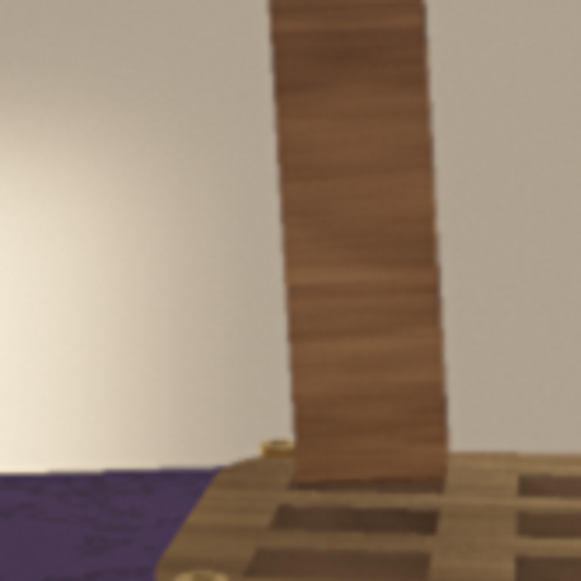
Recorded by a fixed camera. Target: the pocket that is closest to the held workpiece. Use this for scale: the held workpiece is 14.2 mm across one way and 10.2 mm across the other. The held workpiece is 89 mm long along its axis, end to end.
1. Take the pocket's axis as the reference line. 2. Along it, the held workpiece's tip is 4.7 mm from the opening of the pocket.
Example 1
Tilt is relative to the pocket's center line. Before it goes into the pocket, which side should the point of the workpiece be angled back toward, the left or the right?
It should be angled back toward the left.
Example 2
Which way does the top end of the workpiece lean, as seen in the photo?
Left
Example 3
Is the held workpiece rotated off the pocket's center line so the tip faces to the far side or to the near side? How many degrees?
0°
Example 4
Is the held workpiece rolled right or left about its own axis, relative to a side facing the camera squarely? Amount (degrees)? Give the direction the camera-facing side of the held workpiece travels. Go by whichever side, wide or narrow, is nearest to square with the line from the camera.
4° left
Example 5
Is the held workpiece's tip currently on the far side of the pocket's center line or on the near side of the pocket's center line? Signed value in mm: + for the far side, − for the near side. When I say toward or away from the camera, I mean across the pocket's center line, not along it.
-0.3
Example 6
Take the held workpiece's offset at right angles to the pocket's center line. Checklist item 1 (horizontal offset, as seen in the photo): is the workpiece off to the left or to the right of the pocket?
Right
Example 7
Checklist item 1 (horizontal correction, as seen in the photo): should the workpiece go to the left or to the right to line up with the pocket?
Left
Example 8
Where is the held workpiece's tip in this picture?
[374, 472]
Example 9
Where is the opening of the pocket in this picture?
[355, 519]
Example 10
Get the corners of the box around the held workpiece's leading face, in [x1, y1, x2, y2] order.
[296, 460, 450, 484]
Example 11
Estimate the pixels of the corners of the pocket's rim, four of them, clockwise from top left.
[278, 504], [440, 509], [436, 535], [266, 529]
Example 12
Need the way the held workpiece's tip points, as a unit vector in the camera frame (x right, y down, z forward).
[0.06, 1.00, 0.07]
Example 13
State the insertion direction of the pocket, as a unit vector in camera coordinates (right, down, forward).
[0.01, 1.00, 0.08]
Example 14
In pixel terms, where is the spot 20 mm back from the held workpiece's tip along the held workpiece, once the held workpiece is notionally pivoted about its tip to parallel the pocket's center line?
[375, 264]
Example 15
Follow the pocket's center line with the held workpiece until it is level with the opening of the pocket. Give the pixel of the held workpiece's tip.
[374, 520]
